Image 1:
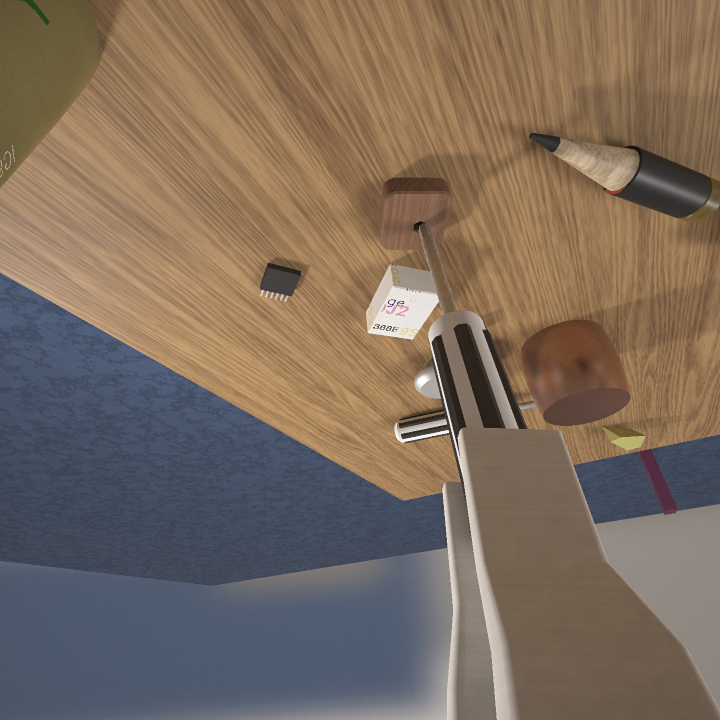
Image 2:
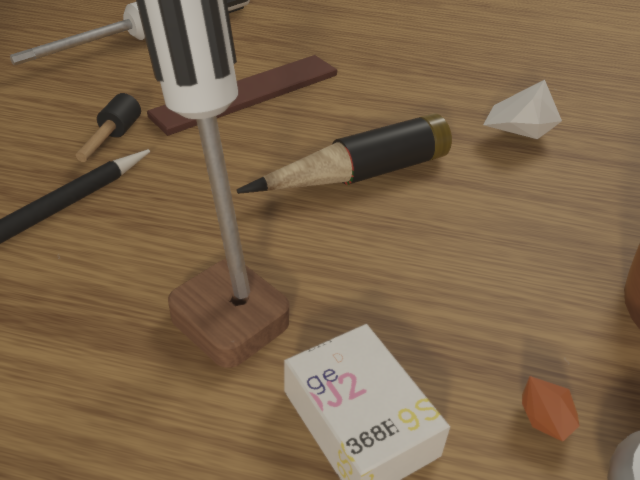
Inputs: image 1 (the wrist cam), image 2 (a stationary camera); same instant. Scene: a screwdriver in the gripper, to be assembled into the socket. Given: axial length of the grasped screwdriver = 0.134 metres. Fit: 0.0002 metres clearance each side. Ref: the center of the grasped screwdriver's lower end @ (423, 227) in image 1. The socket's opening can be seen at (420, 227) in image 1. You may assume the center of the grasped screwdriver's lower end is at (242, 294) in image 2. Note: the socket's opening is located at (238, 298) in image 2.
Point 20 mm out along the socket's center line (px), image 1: (426, 260)
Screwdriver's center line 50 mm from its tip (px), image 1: (447, 304)
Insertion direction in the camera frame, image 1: [-0.06, -0.83, 0.55]
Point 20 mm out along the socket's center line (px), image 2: (235, 250)
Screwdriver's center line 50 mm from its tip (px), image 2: (212, 147)
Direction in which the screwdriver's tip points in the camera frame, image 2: [0.09, 0.81, 0.58]
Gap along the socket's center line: 0.5 mm
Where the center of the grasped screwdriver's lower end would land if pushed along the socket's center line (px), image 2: (242, 295)
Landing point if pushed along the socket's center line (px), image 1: (423, 226)

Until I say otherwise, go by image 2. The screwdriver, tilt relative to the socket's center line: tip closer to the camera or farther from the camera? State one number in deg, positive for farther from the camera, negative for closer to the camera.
-7.6

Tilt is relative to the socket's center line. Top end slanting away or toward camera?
away

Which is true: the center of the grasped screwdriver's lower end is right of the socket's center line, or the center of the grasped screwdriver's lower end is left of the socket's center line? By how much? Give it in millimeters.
Right, 1.2 mm

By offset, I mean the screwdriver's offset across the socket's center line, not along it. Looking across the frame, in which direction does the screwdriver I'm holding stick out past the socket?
To the right.

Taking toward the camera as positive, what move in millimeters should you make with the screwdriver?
1.0 mm

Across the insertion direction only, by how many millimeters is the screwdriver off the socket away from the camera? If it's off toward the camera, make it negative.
+1.0 mm
